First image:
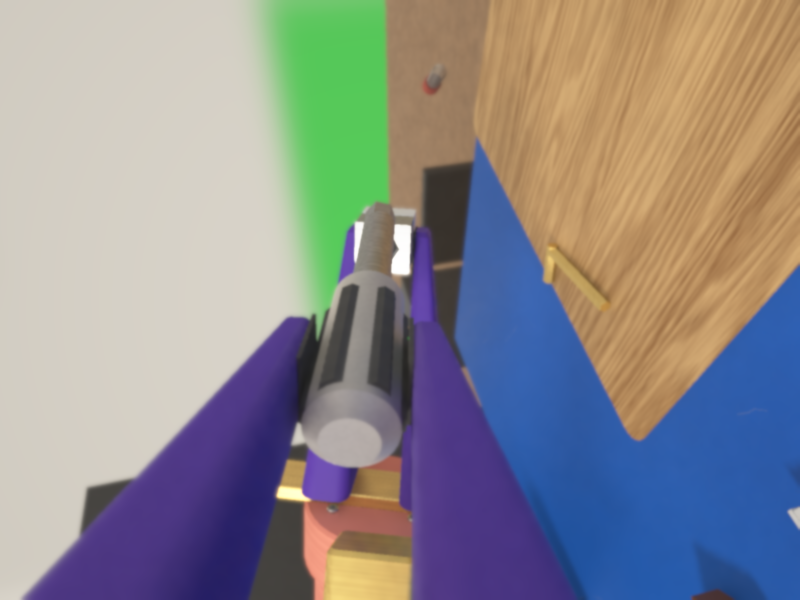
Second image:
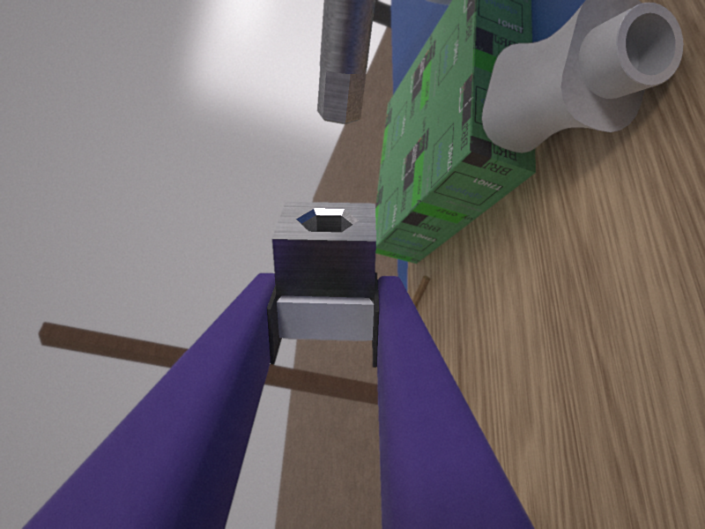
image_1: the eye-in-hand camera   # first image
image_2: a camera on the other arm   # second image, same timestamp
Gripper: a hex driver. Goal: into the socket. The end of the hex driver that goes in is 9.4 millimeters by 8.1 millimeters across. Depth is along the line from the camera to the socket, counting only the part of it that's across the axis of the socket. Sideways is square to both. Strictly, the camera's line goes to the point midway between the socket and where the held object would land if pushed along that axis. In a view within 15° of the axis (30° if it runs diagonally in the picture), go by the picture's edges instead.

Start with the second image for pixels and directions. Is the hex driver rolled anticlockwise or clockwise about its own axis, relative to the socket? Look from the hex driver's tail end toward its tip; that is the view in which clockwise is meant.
clockwise
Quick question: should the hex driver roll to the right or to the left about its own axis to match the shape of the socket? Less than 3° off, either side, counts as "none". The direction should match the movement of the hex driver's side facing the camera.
right
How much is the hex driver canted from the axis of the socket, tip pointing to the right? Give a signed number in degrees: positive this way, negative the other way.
-5.3
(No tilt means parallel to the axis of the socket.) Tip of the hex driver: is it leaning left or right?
Left.
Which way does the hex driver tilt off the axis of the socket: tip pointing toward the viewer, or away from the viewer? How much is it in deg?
5.4° away
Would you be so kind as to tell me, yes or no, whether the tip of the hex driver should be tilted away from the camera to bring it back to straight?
No
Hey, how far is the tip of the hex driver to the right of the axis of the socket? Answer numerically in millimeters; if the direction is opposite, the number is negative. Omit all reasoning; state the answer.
2
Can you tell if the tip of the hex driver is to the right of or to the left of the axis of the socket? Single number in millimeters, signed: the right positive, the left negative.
2
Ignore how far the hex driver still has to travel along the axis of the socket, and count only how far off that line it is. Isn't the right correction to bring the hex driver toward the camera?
Yes
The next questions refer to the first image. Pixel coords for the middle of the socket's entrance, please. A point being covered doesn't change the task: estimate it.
(382, 248)
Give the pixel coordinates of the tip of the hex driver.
(380, 214)
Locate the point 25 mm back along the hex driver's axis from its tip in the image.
(376, 246)
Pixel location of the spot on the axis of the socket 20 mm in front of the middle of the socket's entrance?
(373, 268)
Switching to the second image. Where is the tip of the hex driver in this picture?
(338, 117)
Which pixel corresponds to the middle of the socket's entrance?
(327, 219)
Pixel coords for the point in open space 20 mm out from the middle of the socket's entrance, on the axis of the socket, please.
(325, 115)
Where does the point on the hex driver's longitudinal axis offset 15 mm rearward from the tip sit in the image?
(345, 39)
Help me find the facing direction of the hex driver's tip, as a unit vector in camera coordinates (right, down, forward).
[-0.10, 0.82, 0.57]
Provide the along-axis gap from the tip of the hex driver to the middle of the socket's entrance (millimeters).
16
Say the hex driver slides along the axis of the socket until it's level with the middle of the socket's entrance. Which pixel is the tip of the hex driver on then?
(338, 189)
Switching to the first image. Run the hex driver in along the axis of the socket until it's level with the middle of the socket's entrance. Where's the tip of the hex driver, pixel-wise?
(387, 202)
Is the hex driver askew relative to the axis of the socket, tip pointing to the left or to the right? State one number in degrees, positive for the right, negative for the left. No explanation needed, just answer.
-7.2
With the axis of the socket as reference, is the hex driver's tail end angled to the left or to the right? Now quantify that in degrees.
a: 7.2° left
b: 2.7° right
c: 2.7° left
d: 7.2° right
d
